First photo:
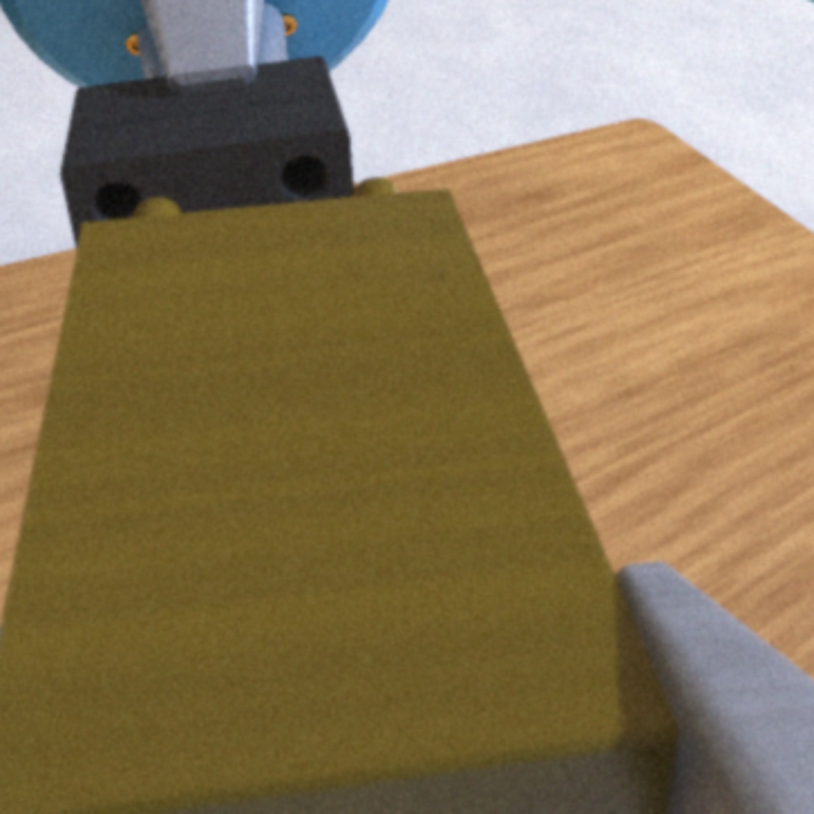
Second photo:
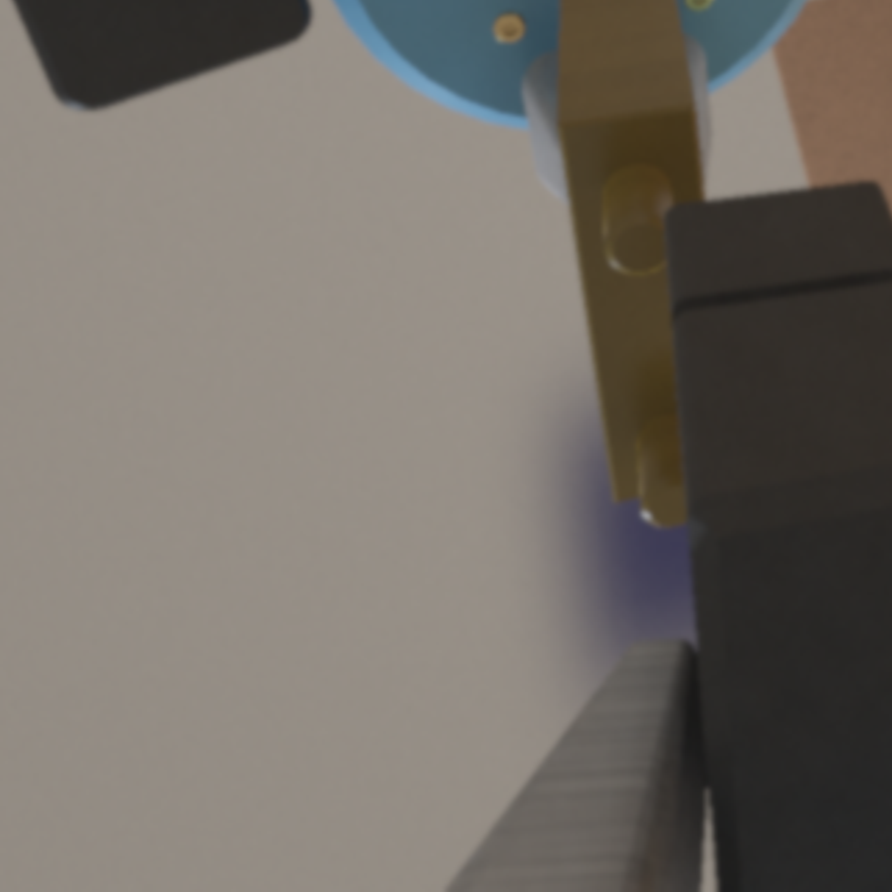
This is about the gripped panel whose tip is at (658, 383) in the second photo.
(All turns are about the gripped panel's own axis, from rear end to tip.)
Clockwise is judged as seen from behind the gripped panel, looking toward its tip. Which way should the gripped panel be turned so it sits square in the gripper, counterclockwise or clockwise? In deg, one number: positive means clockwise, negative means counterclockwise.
-0.1
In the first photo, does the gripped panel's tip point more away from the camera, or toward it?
away
